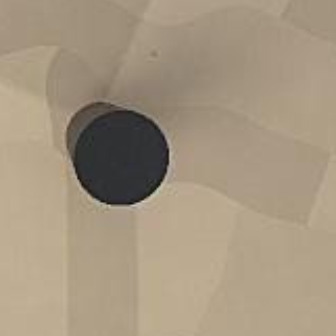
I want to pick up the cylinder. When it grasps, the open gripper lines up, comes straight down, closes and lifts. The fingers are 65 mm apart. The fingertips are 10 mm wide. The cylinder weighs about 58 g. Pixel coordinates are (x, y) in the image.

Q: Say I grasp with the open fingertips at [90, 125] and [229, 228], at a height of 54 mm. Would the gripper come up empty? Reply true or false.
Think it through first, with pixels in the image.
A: Way in: a finger hits the cylinder at [85, 142].
Answer: true
